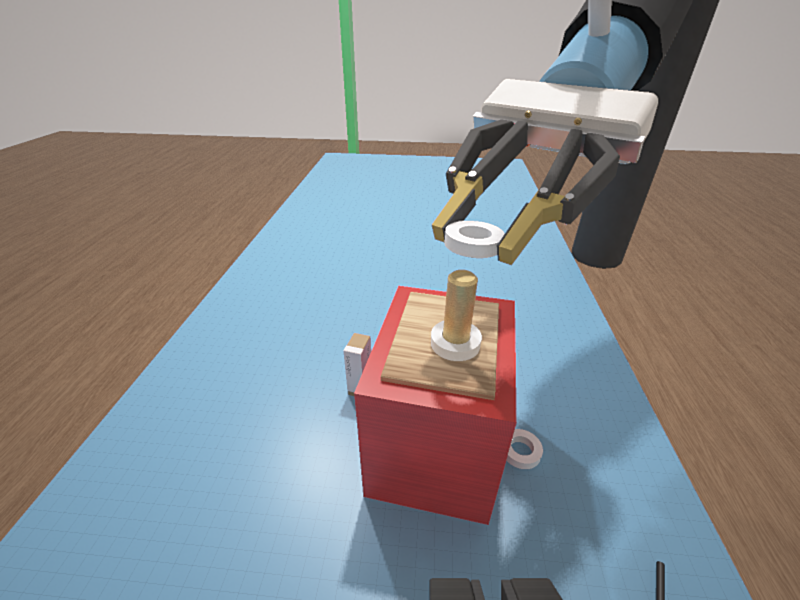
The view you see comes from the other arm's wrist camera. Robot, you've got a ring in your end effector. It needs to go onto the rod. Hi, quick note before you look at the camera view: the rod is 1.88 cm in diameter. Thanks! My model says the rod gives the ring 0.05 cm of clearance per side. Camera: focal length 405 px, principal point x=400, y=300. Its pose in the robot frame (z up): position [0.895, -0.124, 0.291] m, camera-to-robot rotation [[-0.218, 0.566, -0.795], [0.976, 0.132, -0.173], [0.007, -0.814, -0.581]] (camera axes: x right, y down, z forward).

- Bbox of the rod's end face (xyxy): [451, 269, 475, 282]
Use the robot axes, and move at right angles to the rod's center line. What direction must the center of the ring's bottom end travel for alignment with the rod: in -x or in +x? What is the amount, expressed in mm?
+x, 3.4 mm
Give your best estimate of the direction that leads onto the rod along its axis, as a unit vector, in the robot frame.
[0.00, 0.00, -1.00]
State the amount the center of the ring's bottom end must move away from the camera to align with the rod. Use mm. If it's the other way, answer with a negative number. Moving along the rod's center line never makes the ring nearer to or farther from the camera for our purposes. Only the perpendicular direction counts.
-3.3
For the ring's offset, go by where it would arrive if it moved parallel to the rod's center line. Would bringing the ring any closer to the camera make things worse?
No
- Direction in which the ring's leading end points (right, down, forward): [-0.04, 0.84, 0.54]
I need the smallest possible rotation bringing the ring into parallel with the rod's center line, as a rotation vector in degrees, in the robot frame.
[1, 3, 0]
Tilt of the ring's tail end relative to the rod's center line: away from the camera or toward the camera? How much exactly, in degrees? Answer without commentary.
Away, 3 degrees
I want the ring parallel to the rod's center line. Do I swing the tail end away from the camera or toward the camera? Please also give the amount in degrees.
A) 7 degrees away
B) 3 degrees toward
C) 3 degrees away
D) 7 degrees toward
B
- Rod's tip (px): x=463, y=275
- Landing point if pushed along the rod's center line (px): x=469, y=273
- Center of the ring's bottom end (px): x=473, y=245
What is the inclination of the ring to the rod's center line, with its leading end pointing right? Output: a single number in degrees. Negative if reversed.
-1
